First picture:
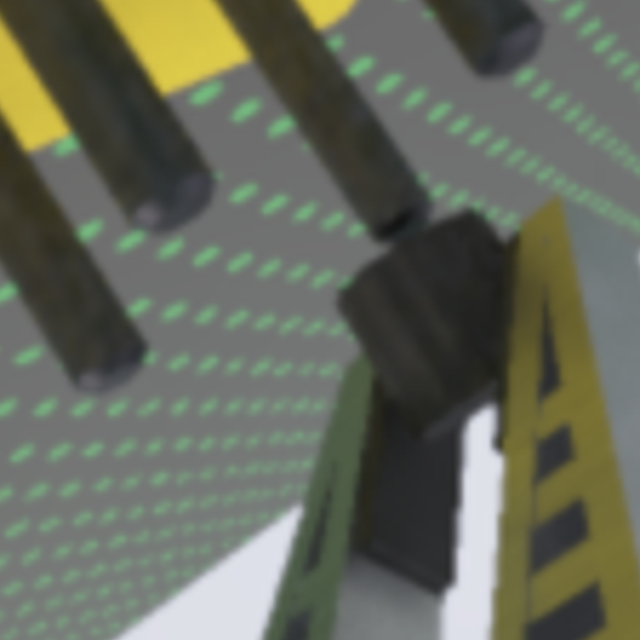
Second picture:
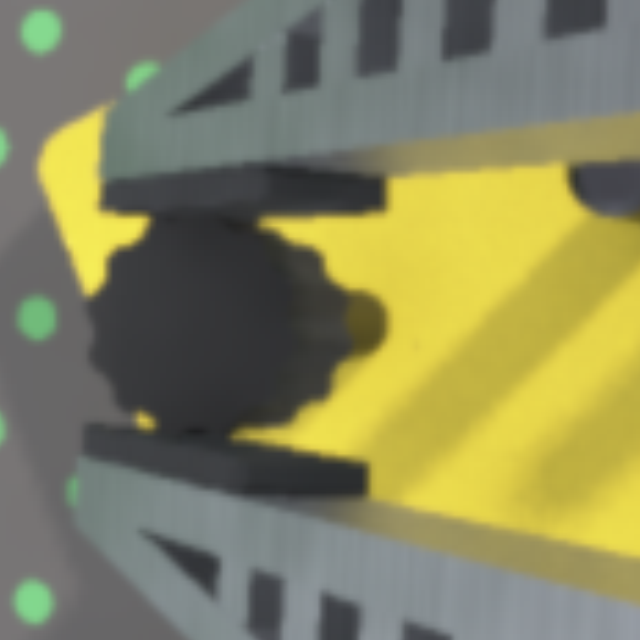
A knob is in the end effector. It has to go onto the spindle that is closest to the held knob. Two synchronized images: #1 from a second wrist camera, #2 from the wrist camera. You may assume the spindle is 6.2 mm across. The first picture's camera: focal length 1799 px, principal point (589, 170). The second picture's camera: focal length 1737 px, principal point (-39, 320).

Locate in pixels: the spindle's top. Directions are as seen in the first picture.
(410, 230)

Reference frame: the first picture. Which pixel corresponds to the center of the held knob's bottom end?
(408, 256)

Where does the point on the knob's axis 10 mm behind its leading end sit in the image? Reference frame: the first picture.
(471, 358)

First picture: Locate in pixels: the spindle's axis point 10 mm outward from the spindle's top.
(476, 328)

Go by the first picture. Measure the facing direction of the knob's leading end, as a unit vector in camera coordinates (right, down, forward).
[-0.53, -0.83, 0.18]

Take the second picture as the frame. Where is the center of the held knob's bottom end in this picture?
(253, 328)

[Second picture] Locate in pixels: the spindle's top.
(242, 334)

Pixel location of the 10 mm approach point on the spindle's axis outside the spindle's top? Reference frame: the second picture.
(195, 339)

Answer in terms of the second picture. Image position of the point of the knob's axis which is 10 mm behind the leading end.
(206, 325)

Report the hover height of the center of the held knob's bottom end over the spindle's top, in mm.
2 mm

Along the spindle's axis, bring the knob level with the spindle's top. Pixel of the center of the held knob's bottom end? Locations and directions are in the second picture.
(262, 328)

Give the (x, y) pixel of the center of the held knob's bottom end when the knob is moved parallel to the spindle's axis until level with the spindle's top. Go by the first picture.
(396, 237)

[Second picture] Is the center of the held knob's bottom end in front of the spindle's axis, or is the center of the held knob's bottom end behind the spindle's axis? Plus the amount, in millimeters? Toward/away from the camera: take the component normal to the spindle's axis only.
in front, 2 mm

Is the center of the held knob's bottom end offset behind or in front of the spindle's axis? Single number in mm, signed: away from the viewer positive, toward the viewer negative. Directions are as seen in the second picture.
-2

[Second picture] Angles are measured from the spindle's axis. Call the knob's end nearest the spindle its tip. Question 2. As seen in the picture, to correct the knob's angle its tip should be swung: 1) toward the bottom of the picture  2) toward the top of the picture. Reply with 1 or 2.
2
